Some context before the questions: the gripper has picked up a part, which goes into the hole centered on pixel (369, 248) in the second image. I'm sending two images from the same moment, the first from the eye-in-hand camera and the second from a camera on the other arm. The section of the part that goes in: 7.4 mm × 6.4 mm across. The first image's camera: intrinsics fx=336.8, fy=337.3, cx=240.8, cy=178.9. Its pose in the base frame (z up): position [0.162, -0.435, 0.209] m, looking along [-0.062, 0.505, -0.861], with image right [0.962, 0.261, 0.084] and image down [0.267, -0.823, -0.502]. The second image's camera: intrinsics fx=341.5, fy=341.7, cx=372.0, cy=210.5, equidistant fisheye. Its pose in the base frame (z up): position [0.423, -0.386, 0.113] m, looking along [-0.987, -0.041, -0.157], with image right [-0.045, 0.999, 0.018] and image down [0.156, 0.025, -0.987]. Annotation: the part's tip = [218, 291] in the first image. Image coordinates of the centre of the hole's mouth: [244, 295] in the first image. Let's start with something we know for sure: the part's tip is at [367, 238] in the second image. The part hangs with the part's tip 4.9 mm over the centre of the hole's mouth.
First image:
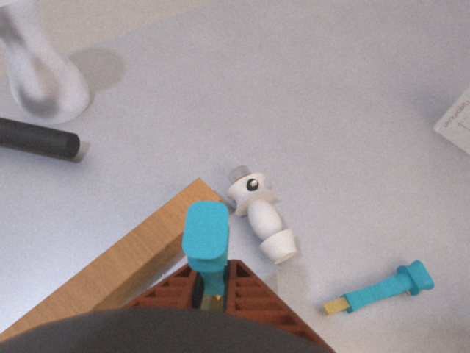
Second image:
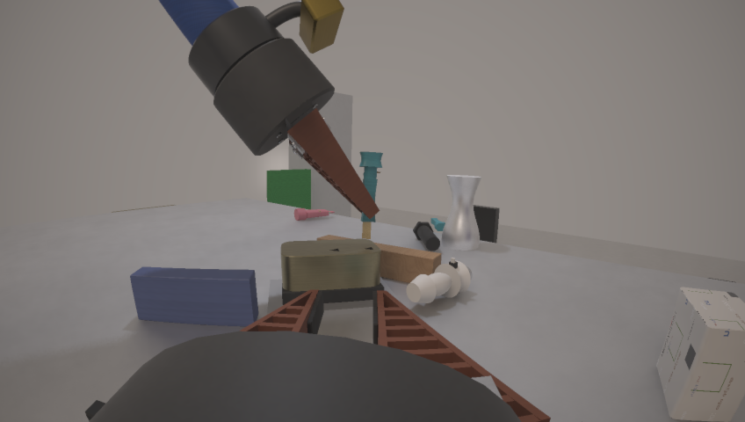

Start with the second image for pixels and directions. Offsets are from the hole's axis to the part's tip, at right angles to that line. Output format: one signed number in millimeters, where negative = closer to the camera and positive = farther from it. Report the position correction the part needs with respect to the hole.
-12.2
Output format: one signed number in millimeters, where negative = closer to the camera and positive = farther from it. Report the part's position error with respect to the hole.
12.2
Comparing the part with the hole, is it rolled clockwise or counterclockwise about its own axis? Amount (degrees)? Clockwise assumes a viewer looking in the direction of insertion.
Clockwise, 5°
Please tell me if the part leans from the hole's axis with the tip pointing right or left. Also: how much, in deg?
Left, 2°
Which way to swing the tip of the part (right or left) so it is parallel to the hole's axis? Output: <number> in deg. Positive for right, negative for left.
2
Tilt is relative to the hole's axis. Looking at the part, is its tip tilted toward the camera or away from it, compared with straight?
toward
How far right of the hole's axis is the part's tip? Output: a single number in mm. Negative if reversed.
-2.0
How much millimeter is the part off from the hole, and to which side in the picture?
2.0 mm to the left
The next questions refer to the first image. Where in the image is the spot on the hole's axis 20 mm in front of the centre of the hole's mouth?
[248, 285]
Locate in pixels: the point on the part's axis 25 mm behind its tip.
[215, 274]
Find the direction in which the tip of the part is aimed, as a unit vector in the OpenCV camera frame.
[0.00, 0.55, 0.84]
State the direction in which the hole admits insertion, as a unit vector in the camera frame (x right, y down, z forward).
[-0.08, 0.50, 0.86]
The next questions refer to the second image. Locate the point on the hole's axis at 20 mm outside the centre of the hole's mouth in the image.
[370, 223]
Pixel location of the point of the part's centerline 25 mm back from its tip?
[368, 207]
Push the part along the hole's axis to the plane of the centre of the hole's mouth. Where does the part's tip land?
[367, 244]
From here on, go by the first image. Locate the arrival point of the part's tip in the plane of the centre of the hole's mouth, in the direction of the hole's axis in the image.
[218, 293]
